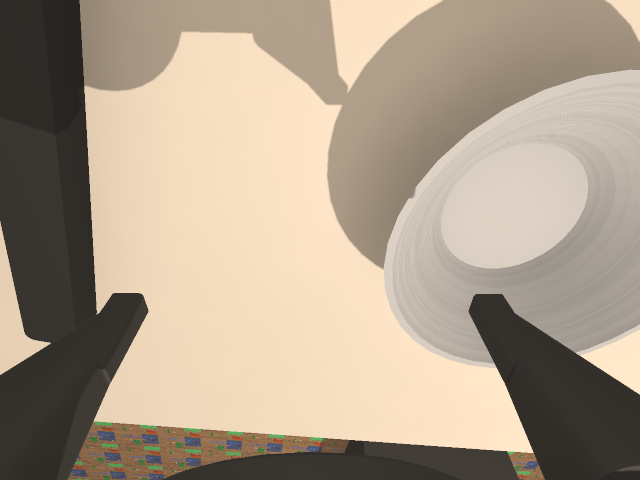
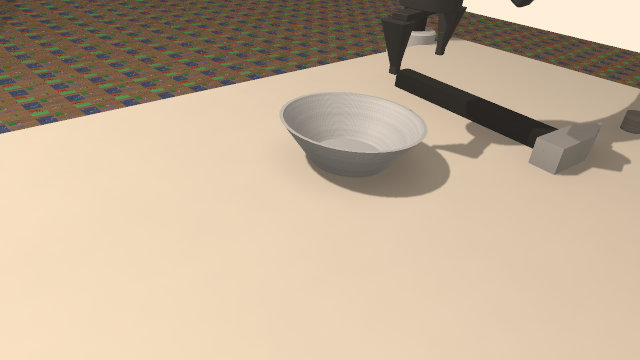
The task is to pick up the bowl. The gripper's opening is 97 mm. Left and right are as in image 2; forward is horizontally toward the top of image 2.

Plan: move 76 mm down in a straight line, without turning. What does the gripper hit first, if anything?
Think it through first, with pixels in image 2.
Path of the gripper's tip: [418, 63] to [405, 128]
Height above the table: 80 mm to 4 mm
After 54 mm, a finger hits the bowl at [389, 122].
Answer: The bowl
